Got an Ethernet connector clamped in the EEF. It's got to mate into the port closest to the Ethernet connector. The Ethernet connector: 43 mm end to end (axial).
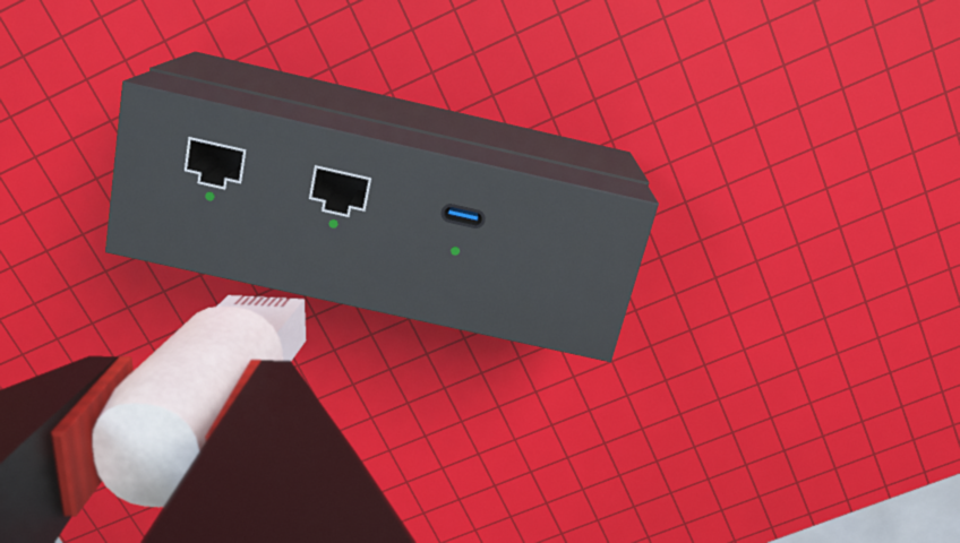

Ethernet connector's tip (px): (267, 317)
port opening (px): (340, 188)
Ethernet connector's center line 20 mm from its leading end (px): (220, 371)
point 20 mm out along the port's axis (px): (325, 211)
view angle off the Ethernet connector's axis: 27 deg
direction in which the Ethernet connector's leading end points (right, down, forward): [0.10, -0.31, 0.95]
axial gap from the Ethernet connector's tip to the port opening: 7.8 cm
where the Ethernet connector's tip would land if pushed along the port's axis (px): (345, 190)
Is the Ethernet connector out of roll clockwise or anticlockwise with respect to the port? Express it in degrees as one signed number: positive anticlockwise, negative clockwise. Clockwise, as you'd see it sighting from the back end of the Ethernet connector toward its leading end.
12
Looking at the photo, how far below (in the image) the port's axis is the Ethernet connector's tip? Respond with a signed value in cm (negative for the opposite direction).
0.0
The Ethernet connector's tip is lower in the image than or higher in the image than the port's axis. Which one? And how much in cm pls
0.0 cm
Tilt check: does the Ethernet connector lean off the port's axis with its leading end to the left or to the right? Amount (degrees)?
5 deg right
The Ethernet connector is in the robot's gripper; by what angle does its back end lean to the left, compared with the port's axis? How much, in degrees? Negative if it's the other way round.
5
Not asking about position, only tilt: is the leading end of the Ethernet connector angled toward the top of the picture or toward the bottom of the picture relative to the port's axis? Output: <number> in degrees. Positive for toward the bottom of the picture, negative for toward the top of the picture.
1
